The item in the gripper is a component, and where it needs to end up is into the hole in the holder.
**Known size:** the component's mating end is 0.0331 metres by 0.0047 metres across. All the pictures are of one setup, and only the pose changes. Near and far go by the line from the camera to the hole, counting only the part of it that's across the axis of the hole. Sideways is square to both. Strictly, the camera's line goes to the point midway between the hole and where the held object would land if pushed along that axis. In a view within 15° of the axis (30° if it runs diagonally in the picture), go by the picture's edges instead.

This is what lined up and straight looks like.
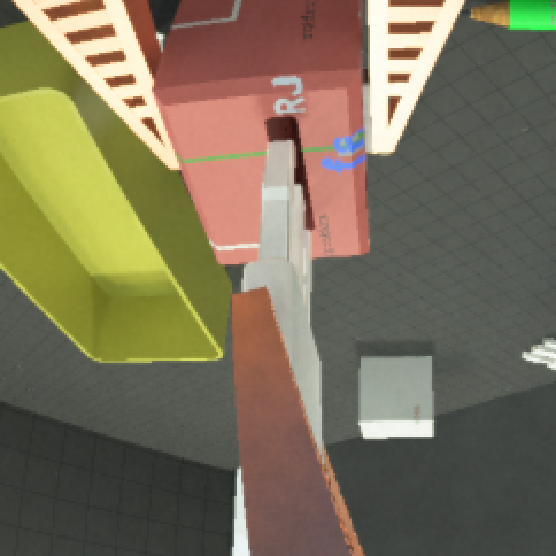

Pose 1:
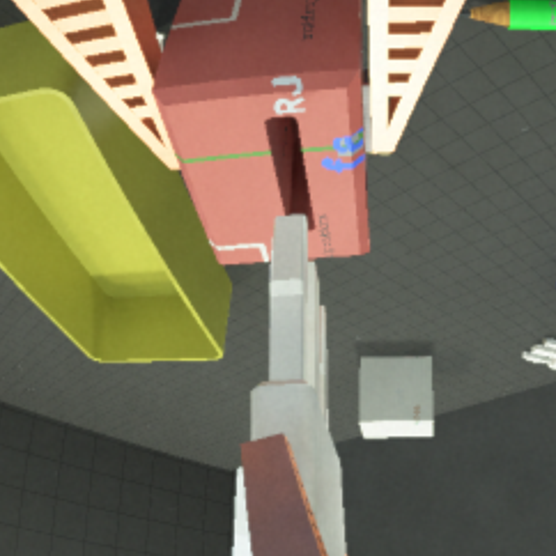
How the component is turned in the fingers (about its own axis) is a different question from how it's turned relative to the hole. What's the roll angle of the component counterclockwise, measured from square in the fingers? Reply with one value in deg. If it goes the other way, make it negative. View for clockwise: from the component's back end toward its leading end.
0
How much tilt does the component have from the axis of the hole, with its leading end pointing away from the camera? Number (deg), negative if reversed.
0

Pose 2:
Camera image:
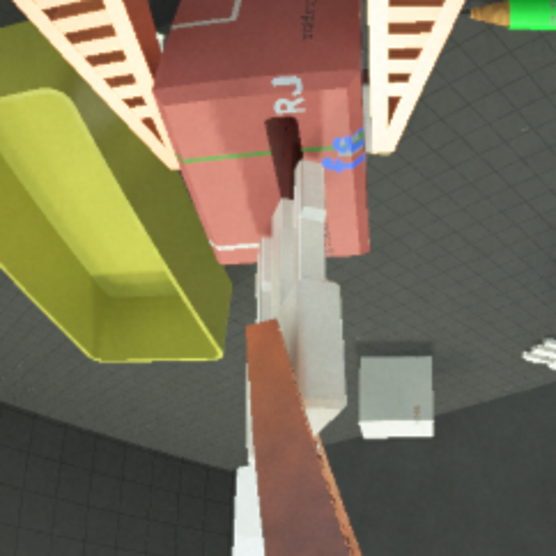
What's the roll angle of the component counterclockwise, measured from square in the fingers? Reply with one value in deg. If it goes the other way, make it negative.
-26
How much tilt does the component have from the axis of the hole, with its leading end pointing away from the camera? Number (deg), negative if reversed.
-2

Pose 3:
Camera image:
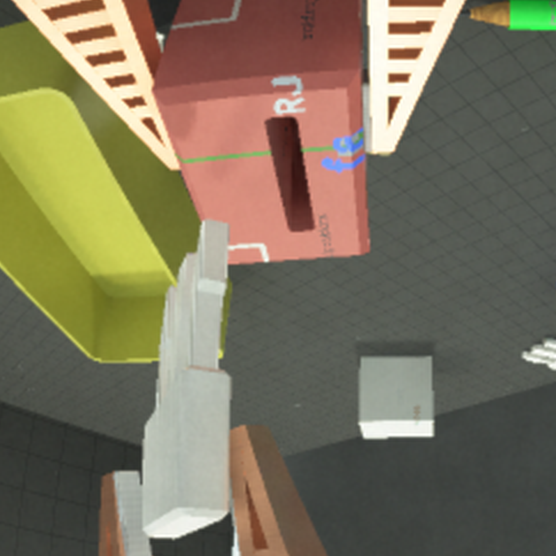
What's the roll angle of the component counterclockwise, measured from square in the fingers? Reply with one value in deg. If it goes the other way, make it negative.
23
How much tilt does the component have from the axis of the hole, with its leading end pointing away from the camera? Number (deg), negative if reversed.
-4

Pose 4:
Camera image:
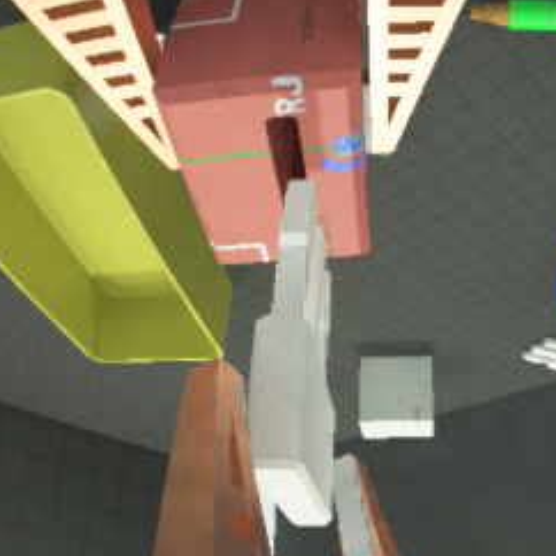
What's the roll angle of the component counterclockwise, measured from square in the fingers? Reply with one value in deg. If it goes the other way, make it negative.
-19
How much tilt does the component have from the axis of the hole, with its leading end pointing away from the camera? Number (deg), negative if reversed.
0

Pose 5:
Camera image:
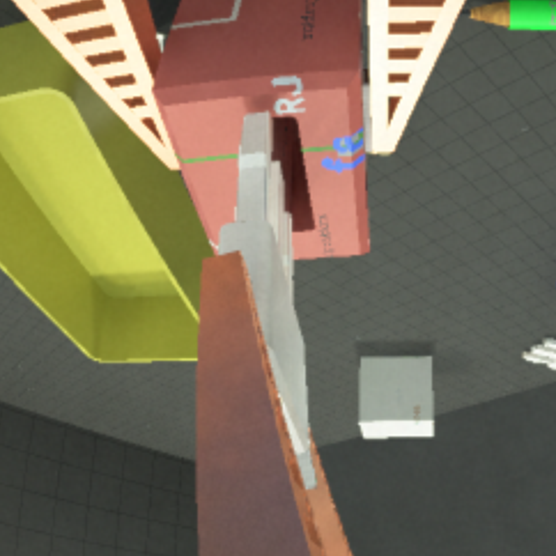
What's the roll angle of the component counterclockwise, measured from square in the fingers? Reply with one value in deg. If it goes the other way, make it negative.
0
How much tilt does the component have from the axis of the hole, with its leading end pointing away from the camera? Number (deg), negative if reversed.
3

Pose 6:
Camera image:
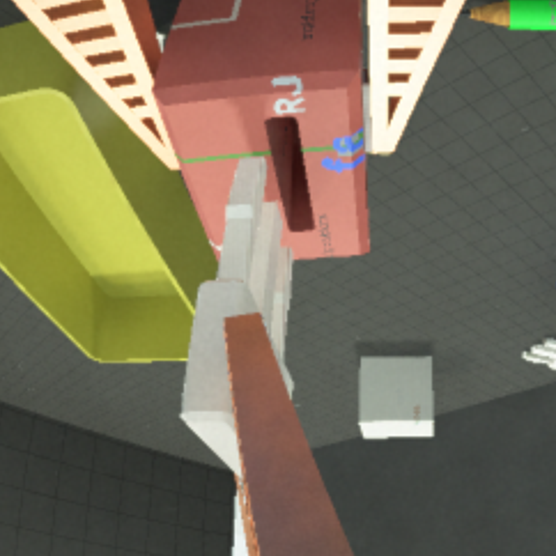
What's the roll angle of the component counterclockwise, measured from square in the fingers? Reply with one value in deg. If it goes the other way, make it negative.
16
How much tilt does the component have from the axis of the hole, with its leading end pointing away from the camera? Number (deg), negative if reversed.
0

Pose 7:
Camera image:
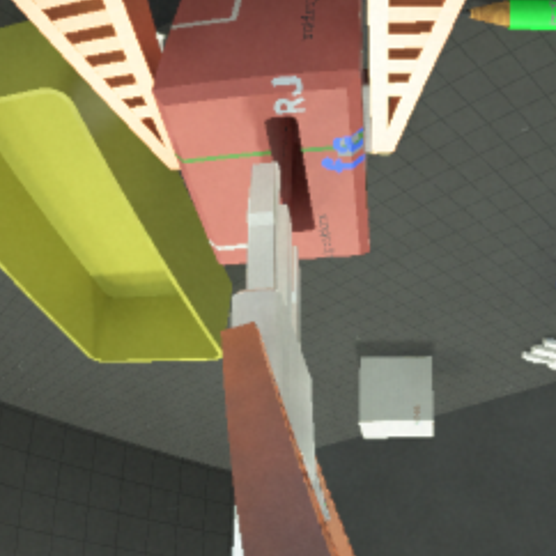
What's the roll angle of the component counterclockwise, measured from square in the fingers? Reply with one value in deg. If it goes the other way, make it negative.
0
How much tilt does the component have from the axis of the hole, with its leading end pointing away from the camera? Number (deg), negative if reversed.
-1
